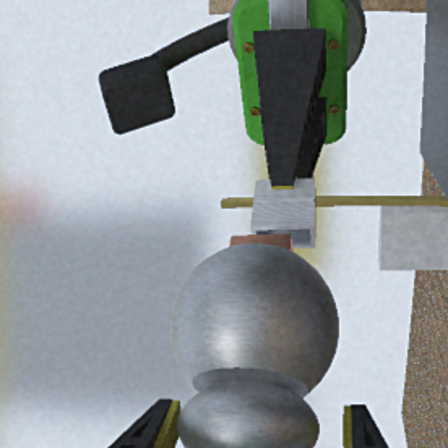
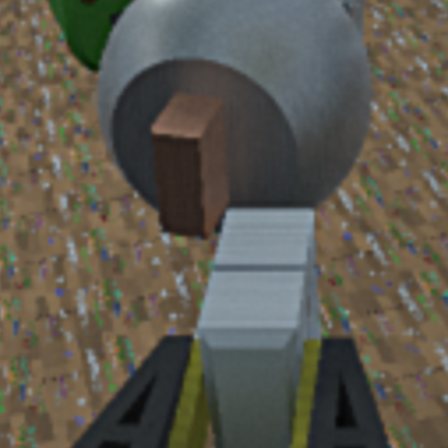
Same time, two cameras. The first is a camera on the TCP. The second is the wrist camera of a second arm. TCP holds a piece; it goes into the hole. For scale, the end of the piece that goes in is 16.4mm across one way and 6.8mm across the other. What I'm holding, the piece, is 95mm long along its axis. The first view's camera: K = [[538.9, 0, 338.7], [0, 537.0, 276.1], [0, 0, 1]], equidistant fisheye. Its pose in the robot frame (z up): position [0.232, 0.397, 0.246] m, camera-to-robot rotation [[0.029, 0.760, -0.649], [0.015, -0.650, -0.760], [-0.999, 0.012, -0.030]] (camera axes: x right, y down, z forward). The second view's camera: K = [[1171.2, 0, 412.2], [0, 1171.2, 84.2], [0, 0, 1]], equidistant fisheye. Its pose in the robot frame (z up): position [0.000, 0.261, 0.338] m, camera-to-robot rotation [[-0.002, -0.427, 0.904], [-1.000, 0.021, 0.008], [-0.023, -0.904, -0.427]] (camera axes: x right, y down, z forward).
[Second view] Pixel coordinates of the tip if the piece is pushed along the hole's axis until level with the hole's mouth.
(157, 250)
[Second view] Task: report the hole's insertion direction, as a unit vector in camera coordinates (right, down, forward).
[0.00, 0.43, -0.90]
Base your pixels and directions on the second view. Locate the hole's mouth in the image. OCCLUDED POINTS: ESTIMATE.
(275, 279)
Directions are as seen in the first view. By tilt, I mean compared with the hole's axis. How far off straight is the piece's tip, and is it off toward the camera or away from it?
9°, toward the camera
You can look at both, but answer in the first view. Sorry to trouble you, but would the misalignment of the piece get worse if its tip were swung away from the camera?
No
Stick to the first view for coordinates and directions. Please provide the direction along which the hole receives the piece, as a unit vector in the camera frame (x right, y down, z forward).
[-0.03, -0.76, 0.65]
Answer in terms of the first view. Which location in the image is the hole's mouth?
(283, 237)
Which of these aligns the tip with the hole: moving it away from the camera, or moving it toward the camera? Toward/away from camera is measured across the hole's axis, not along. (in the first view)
Away
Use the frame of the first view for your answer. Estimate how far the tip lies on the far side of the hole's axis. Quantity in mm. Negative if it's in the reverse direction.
-13.2
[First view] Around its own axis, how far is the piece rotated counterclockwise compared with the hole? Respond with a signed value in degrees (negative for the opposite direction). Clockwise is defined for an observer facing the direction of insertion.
3
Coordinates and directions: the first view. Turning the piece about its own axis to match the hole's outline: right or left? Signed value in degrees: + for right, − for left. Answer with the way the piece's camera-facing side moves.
3
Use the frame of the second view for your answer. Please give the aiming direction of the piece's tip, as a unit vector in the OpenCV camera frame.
[-0.15, 0.45, -0.88]
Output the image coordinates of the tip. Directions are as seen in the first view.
(262, 241)
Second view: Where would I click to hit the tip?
(179, 187)
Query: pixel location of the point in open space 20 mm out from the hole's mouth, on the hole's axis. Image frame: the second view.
(290, 194)
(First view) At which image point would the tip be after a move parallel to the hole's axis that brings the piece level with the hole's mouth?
(266, 204)
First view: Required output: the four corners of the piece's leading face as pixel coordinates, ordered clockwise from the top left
(232, 235), (289, 233), (292, 247), (237, 248)
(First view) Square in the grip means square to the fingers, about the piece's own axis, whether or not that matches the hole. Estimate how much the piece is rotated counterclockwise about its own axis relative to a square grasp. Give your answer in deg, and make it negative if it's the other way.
3
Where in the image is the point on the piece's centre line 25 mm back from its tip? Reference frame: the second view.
(233, 98)
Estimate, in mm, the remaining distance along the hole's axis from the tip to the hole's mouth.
15.0 mm
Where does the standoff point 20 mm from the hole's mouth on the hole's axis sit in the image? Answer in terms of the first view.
(280, 287)
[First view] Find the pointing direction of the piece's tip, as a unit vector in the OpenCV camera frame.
[0.00, -0.85, 0.52]
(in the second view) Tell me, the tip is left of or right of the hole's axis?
Left
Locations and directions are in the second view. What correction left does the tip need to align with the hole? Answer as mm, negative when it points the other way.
-14.5
